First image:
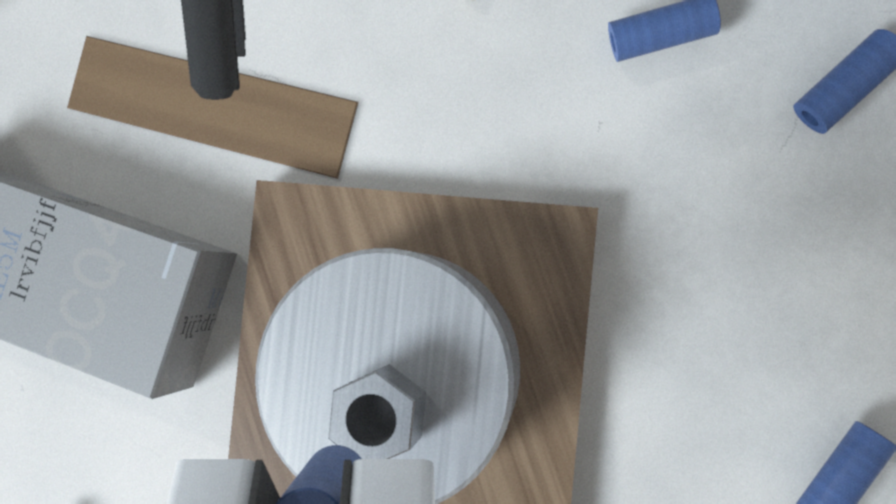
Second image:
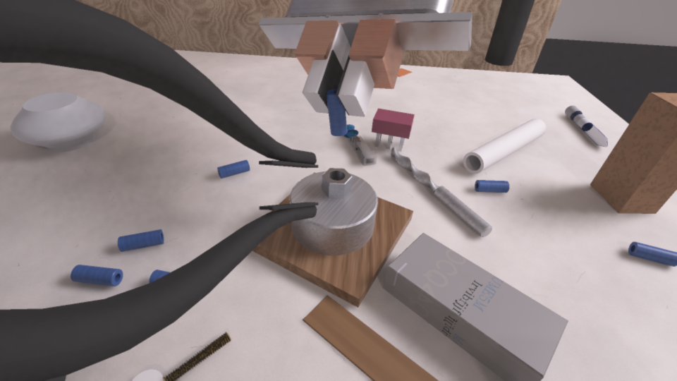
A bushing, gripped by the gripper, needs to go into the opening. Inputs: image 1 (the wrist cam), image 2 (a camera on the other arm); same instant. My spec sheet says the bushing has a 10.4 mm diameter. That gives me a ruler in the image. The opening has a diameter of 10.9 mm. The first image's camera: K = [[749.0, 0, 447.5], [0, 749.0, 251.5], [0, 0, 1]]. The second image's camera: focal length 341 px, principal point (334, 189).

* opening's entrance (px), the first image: (370, 420)
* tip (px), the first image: (335, 476)
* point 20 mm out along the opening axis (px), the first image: (343, 440)
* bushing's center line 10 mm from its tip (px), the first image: (326, 493)
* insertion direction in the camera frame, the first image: [0.15, 0.04, 0.99]
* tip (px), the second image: (338, 132)
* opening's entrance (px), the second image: (337, 175)
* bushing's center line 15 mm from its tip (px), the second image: (336, 109)
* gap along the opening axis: 30 mm
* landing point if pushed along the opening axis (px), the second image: (336, 171)
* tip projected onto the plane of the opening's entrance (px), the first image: (379, 438)

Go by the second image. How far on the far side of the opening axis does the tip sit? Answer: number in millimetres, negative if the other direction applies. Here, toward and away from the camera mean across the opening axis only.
+4

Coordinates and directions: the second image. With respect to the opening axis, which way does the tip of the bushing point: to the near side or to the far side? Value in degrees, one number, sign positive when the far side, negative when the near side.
-3

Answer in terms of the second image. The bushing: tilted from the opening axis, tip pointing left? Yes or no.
no

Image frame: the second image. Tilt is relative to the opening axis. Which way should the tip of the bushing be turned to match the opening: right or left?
Left

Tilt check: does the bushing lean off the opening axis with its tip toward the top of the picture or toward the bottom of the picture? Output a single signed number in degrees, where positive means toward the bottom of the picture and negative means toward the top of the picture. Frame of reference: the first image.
0

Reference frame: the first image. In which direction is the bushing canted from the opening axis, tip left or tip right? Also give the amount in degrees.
9 degrees left
